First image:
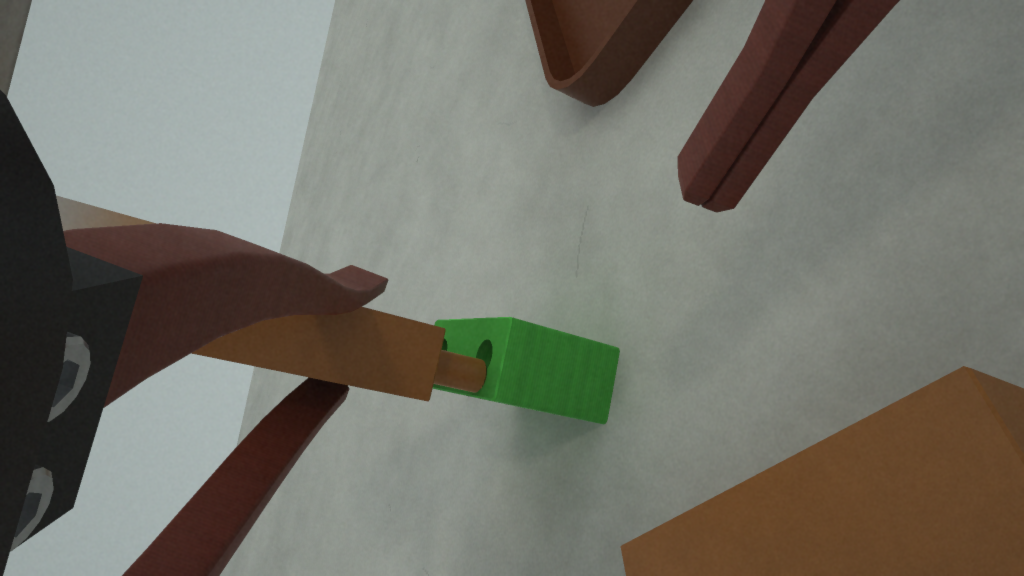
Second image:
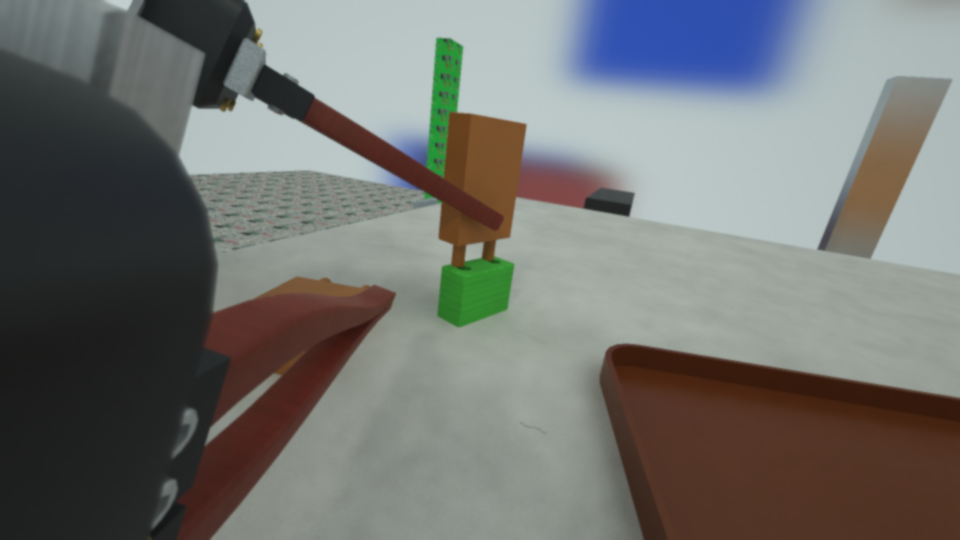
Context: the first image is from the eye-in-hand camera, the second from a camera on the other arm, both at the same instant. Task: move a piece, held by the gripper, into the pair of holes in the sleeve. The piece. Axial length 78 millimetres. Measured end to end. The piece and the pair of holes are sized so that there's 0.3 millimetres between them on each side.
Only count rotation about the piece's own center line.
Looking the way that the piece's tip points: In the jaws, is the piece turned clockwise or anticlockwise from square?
Anticlockwise
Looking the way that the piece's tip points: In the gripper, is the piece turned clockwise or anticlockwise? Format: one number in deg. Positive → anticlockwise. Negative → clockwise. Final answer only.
20
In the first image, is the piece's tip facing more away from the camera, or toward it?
Away
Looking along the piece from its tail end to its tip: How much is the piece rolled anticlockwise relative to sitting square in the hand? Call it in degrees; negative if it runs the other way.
20
